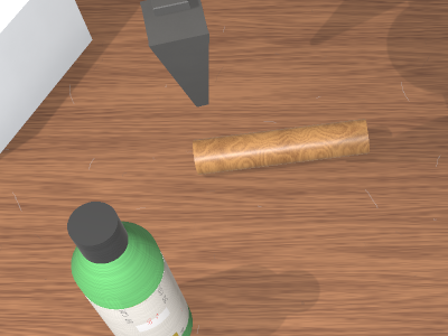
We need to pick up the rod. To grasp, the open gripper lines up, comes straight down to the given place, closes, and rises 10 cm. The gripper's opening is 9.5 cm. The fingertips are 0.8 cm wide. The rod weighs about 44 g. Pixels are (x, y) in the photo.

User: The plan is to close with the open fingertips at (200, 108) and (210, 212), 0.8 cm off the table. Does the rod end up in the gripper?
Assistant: Yes.
